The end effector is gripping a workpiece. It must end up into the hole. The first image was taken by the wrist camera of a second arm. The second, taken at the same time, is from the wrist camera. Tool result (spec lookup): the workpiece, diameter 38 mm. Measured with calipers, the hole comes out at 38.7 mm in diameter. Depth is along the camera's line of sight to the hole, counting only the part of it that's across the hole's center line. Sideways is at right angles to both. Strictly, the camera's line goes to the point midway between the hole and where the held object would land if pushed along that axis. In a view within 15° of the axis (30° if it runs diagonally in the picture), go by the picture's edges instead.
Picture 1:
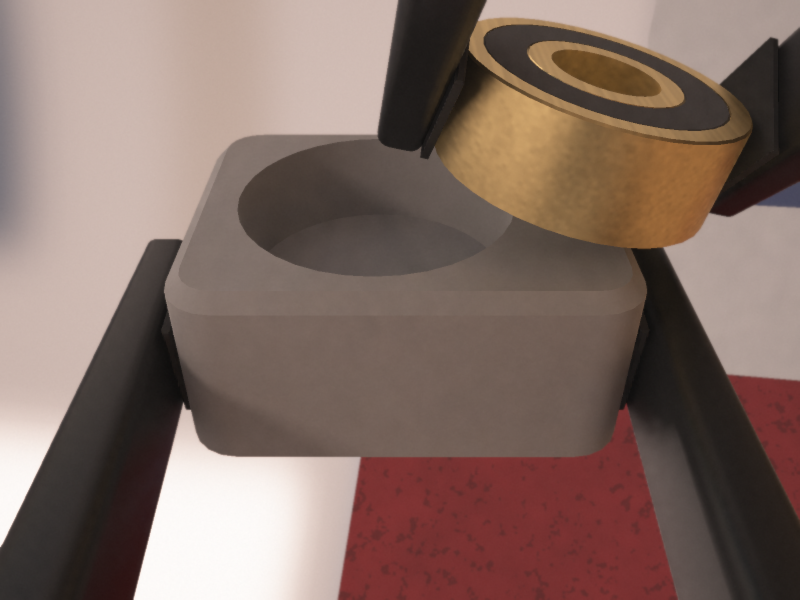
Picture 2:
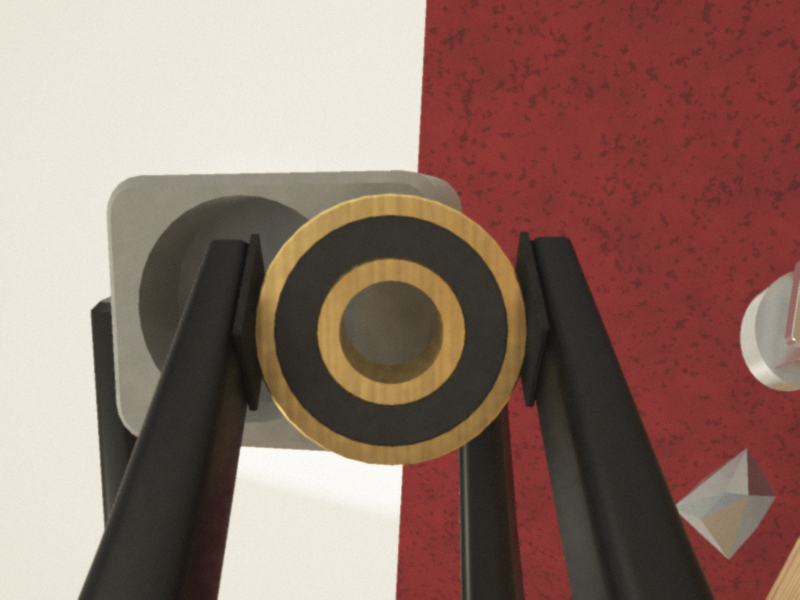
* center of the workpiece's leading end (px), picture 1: (568, 169)
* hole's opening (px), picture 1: (376, 197)
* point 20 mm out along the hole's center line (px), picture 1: (373, 57)
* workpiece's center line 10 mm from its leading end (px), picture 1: (594, 101)
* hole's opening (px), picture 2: (243, 310)
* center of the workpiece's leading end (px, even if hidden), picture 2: (390, 319)
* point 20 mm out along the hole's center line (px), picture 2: (187, 329)
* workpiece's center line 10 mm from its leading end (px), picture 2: (391, 328)
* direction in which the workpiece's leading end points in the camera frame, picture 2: [-0.02, -0.11, 0.99]
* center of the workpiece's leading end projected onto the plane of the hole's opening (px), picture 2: (396, 315)
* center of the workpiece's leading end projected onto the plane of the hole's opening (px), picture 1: (563, 198)

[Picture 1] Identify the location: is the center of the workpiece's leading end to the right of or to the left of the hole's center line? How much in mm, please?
right, 26.2 mm

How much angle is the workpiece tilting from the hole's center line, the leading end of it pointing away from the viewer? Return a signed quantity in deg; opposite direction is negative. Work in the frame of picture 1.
-1.8

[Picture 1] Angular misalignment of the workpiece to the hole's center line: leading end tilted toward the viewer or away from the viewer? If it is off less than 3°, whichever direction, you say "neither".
neither

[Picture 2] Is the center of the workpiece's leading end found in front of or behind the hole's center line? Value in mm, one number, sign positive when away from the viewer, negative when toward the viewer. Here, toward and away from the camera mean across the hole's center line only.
-24.0

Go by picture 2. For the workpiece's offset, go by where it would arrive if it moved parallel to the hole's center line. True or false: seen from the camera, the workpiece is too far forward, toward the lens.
True
